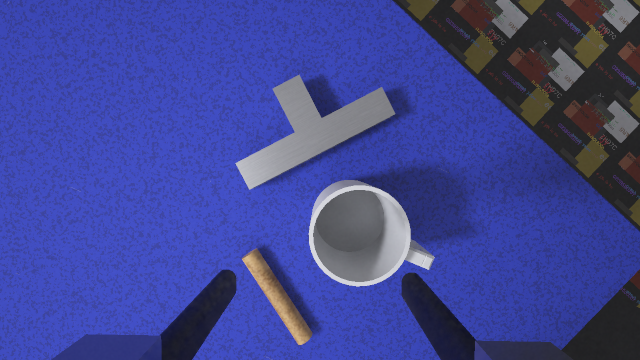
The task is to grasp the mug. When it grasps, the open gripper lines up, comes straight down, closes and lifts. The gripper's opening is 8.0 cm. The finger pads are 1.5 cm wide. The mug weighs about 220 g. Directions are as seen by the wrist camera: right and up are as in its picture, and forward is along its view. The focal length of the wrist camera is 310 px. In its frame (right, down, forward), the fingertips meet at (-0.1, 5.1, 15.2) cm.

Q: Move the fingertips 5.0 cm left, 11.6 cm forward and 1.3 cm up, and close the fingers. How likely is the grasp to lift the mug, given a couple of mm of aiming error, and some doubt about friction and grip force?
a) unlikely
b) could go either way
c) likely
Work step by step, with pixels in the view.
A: Open fingertips: (215, 223) and (308, 224)
Their height above the table: 6.6 cm
Way in: a finger hits the mug at (311, 237).
Answer: a

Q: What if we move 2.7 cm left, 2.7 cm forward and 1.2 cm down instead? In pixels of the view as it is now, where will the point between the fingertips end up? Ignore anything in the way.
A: (272, 288)

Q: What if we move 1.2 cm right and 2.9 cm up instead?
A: (343, 224)

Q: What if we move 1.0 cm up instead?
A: (318, 264)

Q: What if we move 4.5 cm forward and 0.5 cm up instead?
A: (319, 253)

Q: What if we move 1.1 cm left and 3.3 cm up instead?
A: (296, 217)

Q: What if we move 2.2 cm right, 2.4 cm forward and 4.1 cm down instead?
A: (356, 342)

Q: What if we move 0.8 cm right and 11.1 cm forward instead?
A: (328, 240)

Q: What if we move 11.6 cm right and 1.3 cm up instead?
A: (554, 257)
